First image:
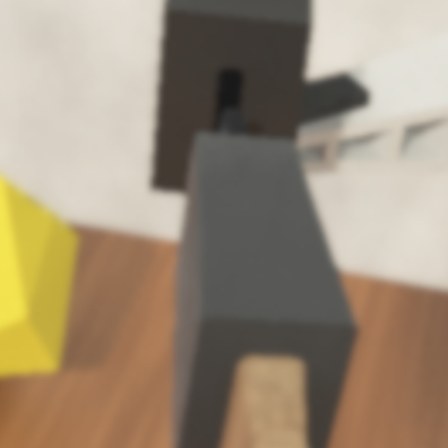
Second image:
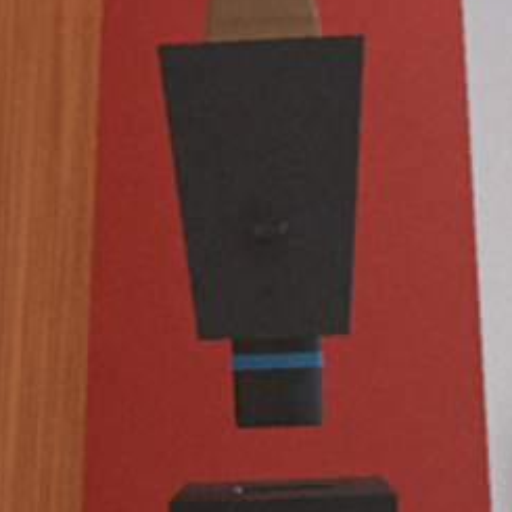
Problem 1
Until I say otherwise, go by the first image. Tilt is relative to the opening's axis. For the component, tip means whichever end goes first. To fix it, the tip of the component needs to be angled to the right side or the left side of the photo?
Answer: It needs to be angled to the right side.
